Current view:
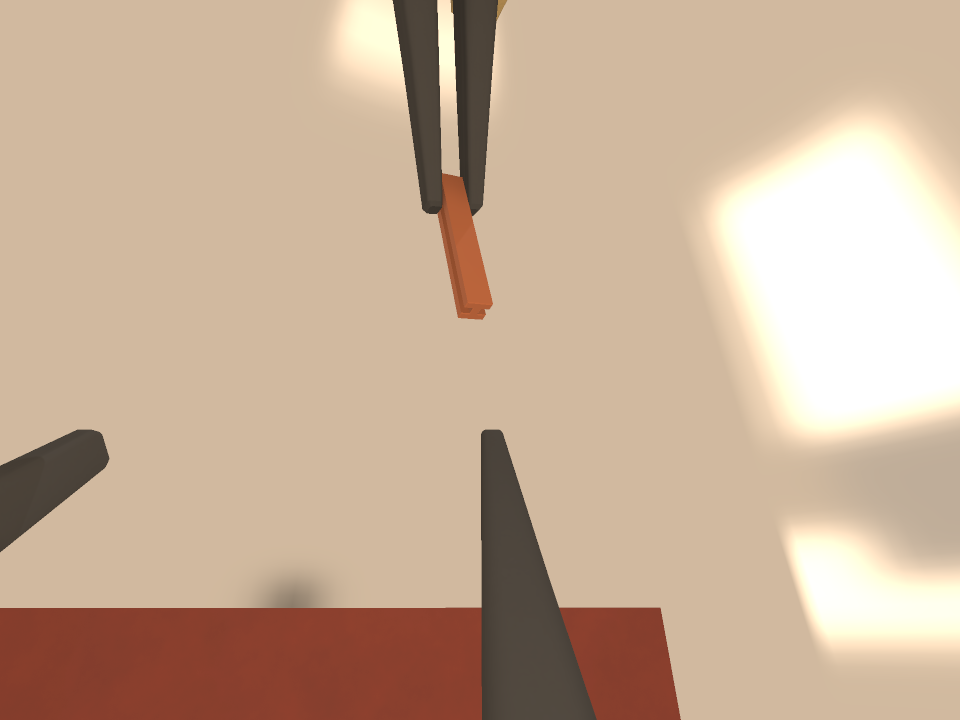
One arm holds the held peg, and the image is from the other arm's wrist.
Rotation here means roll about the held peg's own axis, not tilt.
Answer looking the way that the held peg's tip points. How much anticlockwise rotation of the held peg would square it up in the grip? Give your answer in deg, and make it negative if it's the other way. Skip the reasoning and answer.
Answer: -7

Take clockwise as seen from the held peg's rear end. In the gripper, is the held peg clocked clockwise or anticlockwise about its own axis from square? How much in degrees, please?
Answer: 7 deg anticlockwise
